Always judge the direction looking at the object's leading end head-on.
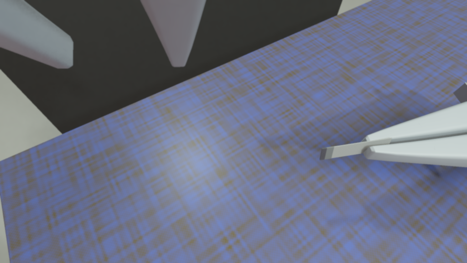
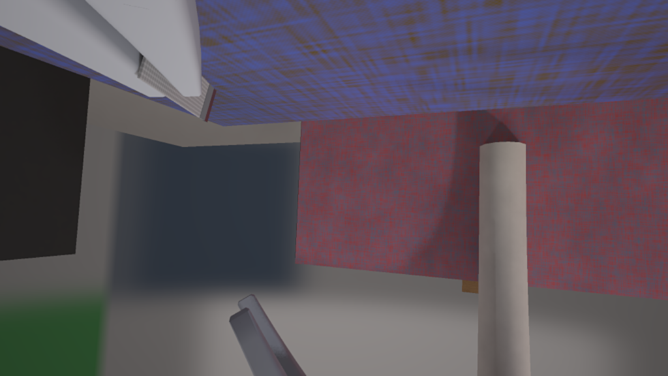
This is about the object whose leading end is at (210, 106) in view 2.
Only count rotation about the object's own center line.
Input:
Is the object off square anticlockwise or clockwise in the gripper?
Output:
anticlockwise
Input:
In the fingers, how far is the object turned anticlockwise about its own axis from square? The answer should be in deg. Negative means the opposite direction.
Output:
+18
